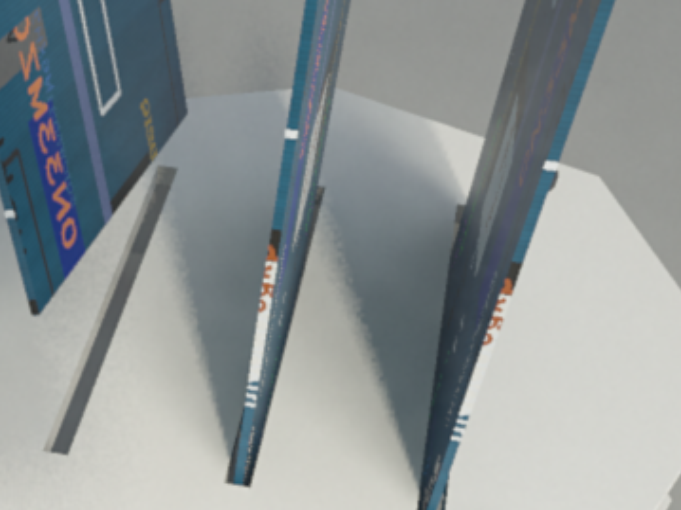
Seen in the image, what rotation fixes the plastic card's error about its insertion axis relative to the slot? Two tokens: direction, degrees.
anticlockwise 3

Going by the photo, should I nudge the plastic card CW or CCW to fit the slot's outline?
Nudge it 3° CCW.

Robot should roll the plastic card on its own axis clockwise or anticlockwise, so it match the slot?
anticlockwise

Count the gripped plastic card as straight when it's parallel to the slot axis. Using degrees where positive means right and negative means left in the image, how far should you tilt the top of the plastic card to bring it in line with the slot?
13°

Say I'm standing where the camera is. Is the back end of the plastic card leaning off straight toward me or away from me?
Away

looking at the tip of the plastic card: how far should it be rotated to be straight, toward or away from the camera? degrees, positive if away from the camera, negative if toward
+13°

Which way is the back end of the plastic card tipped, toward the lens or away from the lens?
Away from the lens
